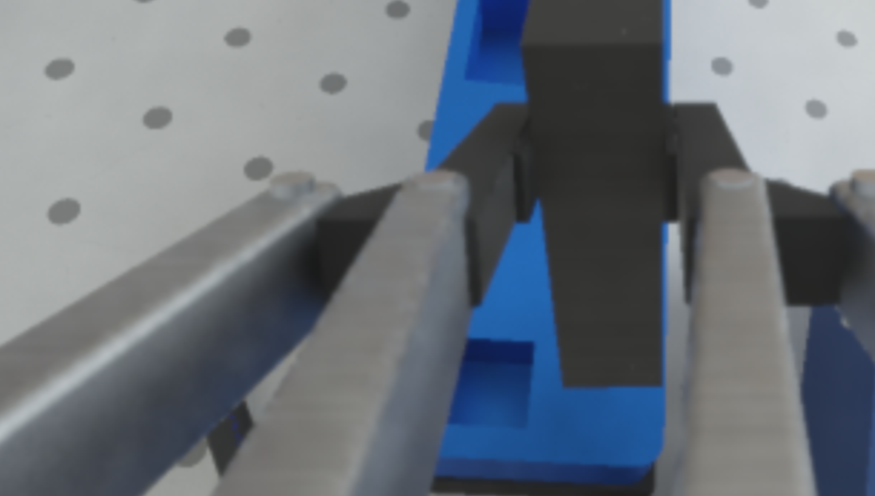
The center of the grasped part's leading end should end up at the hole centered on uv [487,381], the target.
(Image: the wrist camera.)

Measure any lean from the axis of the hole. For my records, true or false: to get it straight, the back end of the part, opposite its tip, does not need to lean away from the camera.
True
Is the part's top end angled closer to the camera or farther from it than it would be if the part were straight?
It's angled farther from the camera.
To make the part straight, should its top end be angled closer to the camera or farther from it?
It should be angled closer to the camera.
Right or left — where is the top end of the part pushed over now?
It is pushed over to the left.
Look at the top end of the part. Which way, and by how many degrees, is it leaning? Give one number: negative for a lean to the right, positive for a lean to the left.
+9°
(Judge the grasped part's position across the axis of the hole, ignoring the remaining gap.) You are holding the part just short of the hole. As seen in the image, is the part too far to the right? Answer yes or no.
Yes
